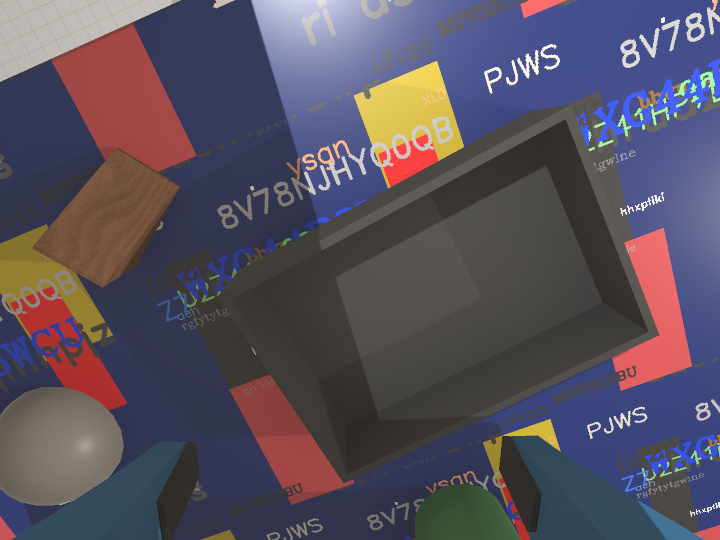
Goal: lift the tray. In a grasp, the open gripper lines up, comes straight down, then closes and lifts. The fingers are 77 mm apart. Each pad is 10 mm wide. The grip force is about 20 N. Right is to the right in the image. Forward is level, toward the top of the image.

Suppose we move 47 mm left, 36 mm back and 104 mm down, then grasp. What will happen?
It's held firmly, and lifts cleanly.

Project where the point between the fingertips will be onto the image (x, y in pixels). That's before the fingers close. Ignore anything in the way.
(255, 378)

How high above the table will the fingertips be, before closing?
27 mm
